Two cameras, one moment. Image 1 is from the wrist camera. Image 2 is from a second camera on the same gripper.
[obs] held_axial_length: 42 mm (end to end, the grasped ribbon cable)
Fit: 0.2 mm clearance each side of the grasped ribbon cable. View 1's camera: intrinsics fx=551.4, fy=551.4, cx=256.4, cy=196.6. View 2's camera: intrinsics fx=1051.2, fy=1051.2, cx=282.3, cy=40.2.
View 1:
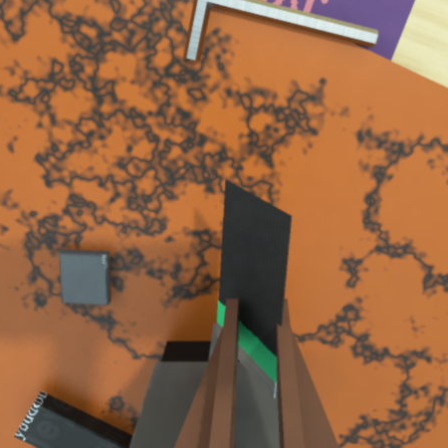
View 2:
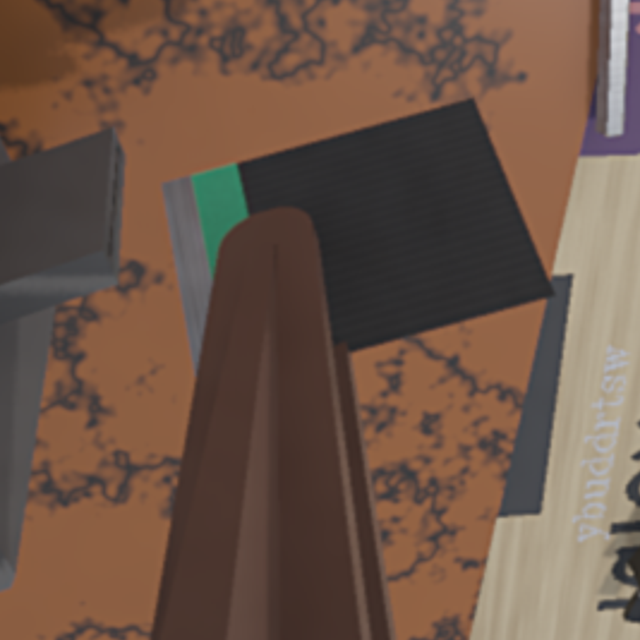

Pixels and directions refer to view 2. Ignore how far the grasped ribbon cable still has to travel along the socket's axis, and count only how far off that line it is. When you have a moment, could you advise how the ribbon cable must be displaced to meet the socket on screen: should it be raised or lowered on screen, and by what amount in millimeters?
Raised, 13 mm
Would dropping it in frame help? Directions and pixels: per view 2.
No
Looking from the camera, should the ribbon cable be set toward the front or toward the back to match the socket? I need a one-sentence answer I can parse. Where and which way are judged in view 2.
It should be set toward the back.
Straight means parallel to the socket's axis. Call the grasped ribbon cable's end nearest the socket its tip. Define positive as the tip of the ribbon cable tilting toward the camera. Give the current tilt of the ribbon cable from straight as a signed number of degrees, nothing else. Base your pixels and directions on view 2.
2
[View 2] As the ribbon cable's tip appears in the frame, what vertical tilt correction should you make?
Tip tilted down
